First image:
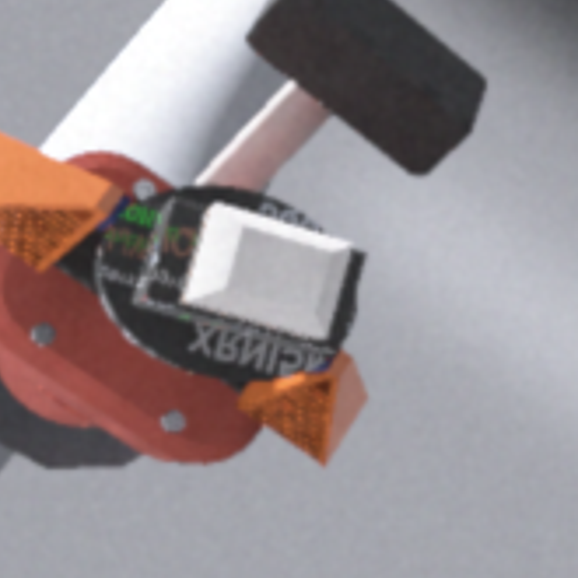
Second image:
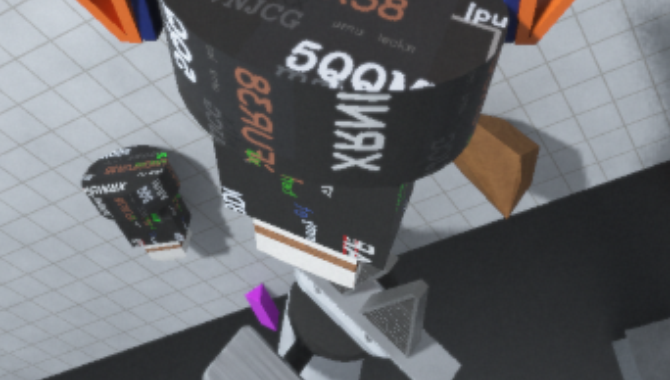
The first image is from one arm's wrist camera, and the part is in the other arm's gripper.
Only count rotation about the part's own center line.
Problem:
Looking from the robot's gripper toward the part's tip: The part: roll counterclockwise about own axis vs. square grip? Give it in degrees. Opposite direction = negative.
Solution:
-19
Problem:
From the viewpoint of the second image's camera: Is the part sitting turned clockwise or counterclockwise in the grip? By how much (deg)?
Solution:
clockwise, 19°
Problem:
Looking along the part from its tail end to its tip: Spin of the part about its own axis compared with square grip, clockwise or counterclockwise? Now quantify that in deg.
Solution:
clockwise, 19°
